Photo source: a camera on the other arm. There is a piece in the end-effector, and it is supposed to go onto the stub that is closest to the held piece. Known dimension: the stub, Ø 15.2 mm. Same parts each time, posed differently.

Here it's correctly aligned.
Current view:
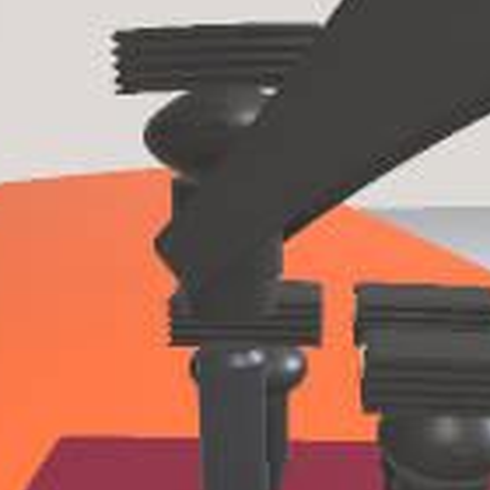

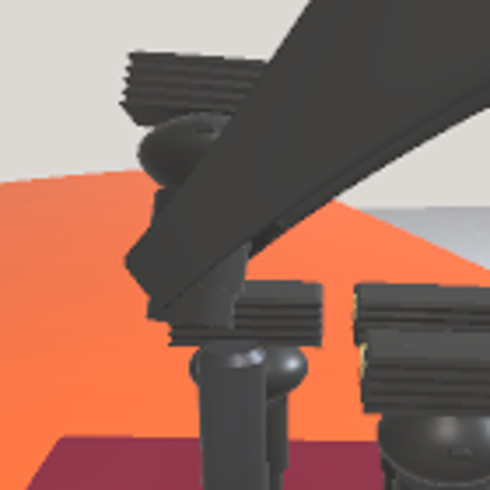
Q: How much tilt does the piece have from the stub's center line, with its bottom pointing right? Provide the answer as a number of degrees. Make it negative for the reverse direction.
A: -9.3

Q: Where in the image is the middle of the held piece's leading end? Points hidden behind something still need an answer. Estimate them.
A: (188, 324)

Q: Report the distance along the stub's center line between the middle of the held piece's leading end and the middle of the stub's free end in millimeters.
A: 3 mm

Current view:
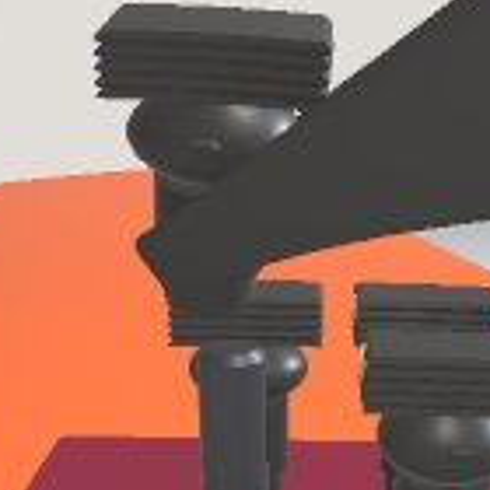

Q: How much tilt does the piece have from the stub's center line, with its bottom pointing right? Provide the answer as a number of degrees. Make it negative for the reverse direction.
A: -3.4

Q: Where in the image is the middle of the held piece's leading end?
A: (208, 290)

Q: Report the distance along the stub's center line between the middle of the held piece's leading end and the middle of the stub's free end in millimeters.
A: 12 mm

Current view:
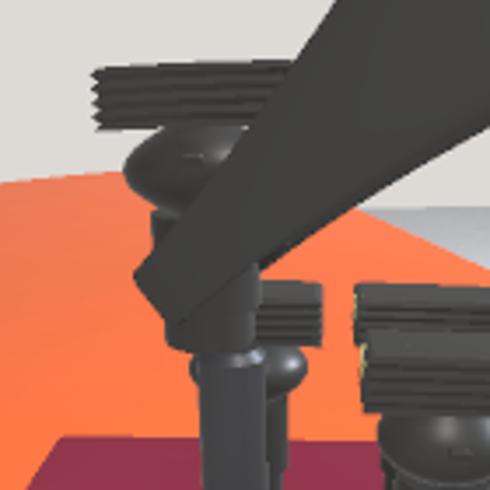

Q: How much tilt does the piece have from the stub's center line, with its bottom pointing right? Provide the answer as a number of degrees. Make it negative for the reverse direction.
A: 0.0

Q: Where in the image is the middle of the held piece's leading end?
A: (209, 339)

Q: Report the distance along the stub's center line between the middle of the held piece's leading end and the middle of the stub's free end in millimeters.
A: 1 mm

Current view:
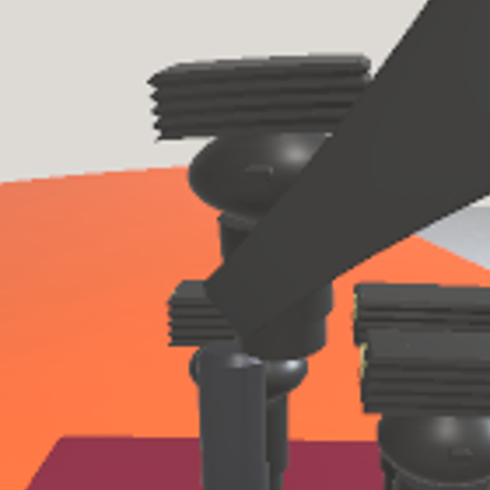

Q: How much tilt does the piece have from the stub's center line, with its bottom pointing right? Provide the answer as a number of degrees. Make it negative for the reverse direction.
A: 3.3

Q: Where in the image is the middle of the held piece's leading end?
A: (282, 342)

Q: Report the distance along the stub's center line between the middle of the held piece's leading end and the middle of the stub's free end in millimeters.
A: 1 mm

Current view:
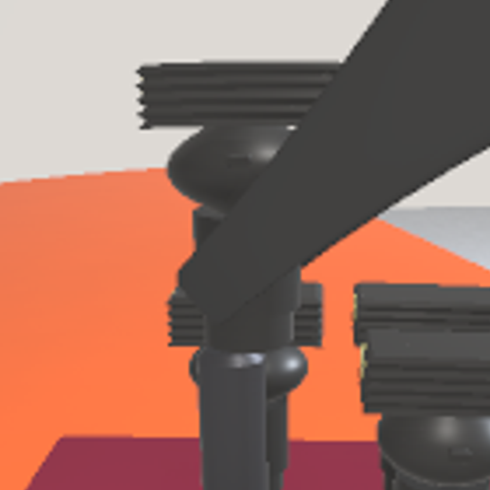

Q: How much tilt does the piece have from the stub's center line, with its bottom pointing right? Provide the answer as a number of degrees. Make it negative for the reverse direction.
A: -0.3

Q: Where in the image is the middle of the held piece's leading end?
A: (248, 339)

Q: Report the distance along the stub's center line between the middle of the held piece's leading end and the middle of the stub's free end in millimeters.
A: 1 mm

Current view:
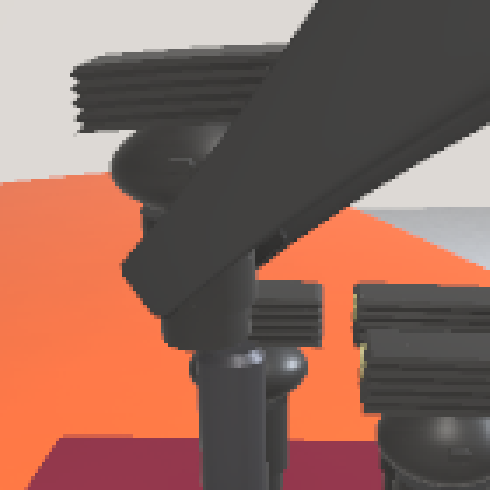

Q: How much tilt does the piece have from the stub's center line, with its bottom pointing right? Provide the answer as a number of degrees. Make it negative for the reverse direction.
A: 2.0

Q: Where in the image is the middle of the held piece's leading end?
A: (206, 332)

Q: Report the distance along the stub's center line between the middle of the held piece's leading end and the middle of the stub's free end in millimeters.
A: 3 mm
